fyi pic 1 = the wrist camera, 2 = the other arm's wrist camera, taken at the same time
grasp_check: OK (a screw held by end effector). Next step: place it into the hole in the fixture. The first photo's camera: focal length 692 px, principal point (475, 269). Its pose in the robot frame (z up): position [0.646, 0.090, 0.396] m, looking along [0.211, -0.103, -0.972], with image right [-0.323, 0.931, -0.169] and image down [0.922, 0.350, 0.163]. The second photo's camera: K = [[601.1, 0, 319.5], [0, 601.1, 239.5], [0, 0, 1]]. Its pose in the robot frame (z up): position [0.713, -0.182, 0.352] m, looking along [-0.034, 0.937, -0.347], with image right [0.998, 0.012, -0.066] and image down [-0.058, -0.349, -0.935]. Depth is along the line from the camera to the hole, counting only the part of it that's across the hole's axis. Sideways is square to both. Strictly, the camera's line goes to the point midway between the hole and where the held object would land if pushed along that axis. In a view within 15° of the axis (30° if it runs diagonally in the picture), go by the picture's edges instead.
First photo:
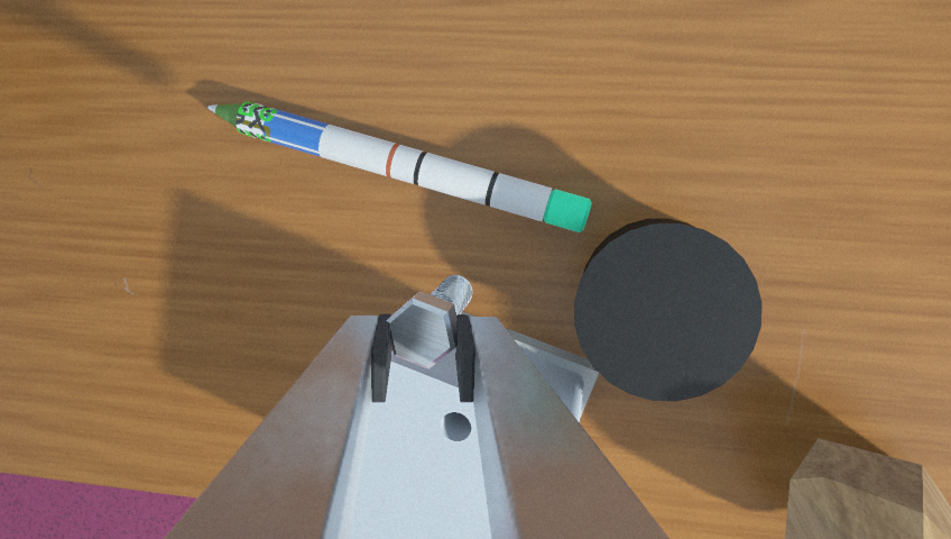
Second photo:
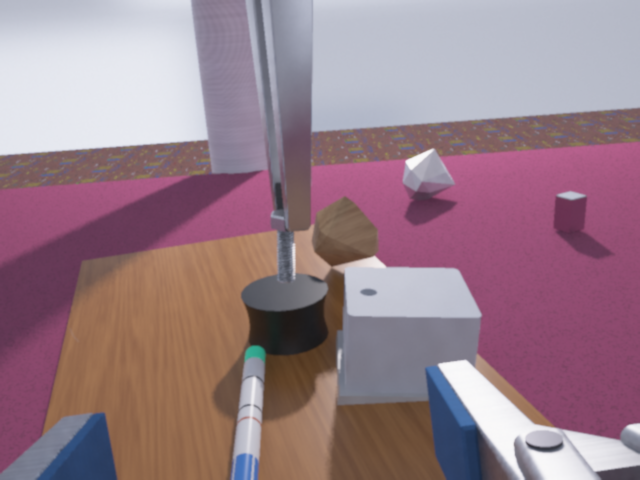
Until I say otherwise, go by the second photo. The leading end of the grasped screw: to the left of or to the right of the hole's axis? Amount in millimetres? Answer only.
Left, 38.9 mm

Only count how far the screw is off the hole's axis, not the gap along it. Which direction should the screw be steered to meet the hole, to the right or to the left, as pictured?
It should be steered to the right.

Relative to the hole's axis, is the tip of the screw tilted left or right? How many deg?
0°

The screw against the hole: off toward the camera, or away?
toward the camera
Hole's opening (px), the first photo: (455, 426)
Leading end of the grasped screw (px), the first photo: (456, 290)
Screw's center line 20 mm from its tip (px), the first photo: (435, 316)
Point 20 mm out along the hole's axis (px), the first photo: (437, 465)
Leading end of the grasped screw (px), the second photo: (286, 279)
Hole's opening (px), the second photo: (368, 292)
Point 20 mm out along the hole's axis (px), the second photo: (370, 253)
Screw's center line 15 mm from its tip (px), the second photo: (285, 249)
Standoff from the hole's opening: 10.3 mm
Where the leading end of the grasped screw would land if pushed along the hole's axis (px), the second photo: (286, 300)
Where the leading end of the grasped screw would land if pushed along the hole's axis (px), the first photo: (465, 279)
